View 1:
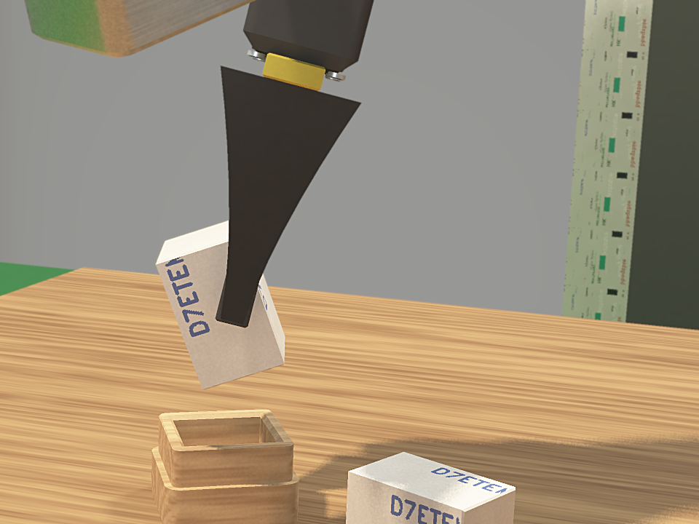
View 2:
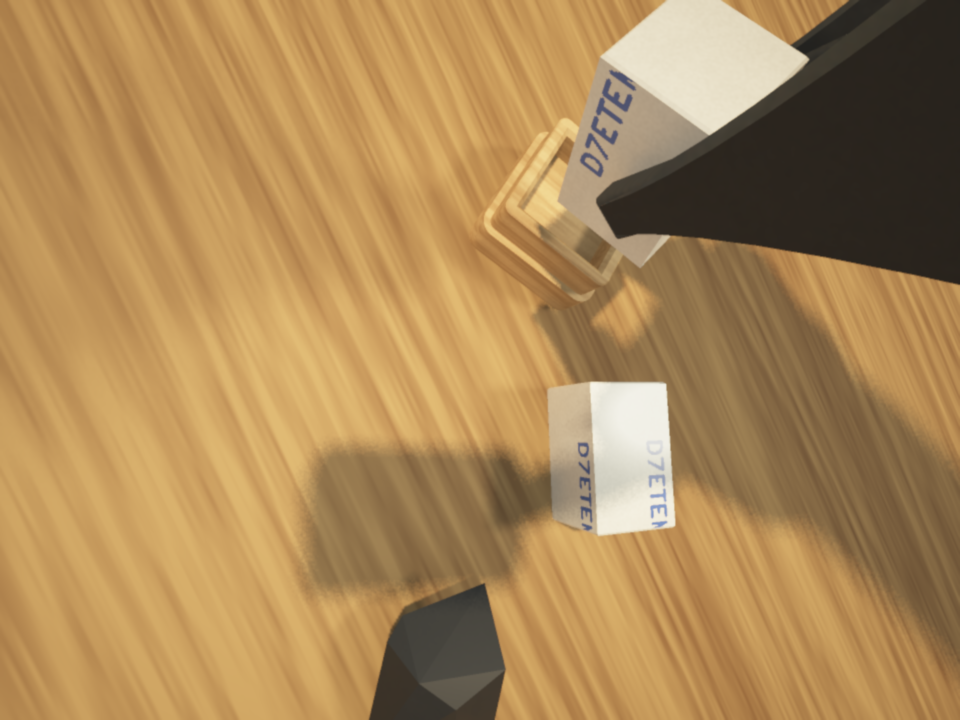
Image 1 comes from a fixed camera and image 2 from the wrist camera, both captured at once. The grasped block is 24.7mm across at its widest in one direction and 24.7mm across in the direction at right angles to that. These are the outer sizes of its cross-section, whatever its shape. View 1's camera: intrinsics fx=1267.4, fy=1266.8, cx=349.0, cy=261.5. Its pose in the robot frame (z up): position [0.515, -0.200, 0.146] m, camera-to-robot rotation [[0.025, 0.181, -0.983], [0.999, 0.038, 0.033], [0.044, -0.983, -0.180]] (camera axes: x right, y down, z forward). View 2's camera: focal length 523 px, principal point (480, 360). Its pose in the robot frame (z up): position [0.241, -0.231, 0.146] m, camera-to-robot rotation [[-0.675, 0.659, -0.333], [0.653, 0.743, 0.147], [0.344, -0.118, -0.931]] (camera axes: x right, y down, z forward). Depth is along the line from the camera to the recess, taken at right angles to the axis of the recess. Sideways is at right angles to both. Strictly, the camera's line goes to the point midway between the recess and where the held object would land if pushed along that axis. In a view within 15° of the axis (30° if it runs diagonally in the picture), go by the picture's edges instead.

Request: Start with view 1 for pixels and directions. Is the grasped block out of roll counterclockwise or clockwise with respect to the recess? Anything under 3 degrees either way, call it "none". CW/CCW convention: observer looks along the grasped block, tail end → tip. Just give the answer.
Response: clockwise
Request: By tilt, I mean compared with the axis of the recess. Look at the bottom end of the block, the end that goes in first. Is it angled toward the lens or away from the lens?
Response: away
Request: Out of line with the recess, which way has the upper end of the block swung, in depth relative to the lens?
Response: Toward the lens
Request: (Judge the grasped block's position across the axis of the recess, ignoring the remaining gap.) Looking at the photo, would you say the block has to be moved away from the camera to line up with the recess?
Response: Yes
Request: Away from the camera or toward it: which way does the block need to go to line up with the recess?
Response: away
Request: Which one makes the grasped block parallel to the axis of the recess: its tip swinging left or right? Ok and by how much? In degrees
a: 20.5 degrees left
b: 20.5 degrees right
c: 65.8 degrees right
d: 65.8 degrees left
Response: a
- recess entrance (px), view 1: (224, 428)
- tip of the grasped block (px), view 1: (245, 363)
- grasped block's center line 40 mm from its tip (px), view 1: (200, 238)
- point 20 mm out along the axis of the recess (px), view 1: (226, 364)
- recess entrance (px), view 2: (584, 200)
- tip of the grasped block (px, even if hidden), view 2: (630, 202)
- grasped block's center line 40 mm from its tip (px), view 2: (706, 56)
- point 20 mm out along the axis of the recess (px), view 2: (628, 167)
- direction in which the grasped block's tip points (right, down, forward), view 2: [-0.04, 0.31, 0.95]
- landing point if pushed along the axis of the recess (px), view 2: (579, 235)
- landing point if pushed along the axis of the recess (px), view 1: (243, 438)
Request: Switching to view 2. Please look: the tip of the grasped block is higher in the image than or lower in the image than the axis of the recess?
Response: lower
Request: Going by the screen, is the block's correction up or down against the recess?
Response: The correction is up on the screen.
